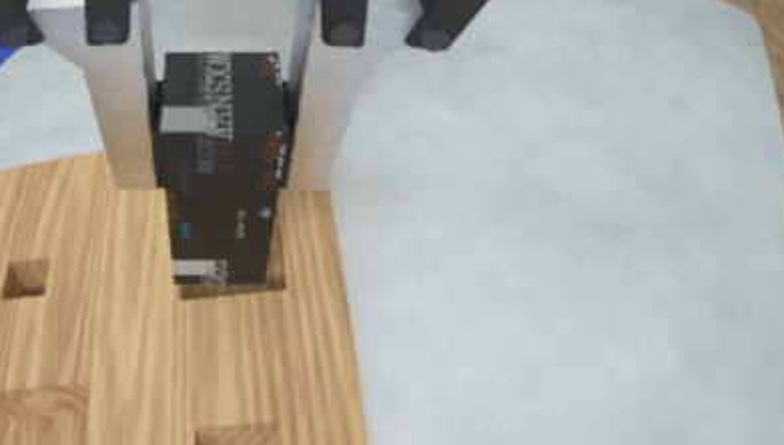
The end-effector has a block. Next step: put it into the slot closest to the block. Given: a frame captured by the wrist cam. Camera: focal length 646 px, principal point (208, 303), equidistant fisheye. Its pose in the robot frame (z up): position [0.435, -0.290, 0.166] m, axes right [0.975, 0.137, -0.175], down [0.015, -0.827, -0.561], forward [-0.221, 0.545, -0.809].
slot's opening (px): (231, 253)
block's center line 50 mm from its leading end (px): (222, 112)
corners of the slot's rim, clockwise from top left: (181, 221), (278, 209), (286, 289), (179, 301)
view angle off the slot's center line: 39.8°
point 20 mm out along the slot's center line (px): (219, 205)
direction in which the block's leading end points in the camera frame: [0.00, 0.46, 0.89]
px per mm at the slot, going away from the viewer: 2.7
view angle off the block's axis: 32.8°
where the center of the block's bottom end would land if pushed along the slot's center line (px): (225, 271)
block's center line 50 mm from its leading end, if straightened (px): (179, 95)
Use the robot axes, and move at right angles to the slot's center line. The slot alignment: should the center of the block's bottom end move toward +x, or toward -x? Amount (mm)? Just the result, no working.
+x, 1 mm
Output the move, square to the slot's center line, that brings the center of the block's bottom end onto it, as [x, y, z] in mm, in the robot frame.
[0.8, 6.4, 0.0]
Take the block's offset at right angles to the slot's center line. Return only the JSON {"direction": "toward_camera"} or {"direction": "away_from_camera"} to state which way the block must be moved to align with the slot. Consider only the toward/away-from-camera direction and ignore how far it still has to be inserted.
{"direction": "away_from_camera"}
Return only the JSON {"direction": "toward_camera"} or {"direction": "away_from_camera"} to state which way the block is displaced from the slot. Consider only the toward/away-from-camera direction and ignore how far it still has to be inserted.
{"direction": "toward_camera"}
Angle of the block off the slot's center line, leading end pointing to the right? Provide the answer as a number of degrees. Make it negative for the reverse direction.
-8.6
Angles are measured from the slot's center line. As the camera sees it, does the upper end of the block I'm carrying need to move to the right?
No
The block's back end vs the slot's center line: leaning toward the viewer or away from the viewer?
toward
